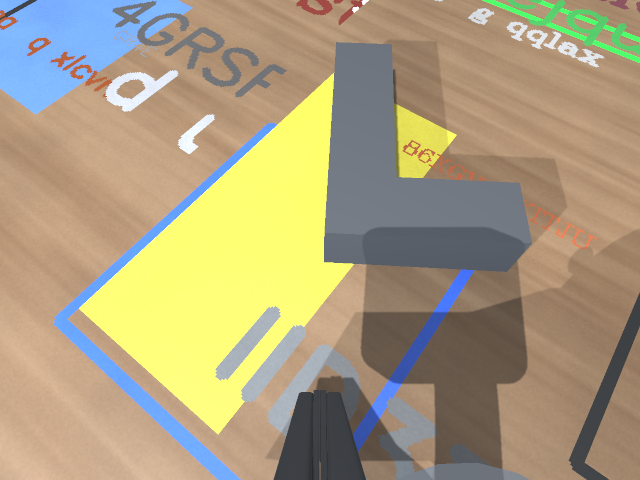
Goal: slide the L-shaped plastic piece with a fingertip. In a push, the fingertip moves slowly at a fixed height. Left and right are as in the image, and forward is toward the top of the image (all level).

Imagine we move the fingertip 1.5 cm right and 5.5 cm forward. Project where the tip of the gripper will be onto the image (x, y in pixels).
(371, 212)

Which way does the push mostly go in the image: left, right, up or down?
up

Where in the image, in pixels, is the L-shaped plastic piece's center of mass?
(386, 167)

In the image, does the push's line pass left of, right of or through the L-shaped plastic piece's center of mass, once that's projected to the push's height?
Through it

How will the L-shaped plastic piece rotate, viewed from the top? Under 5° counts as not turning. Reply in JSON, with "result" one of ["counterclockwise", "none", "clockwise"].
{"result": "none"}

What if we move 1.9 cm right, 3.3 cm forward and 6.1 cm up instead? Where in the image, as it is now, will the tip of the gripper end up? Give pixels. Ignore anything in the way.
(452, 105)

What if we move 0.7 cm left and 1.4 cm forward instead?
(292, 351)

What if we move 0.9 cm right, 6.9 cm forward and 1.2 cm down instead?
(347, 195)

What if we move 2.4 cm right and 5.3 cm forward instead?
(402, 218)
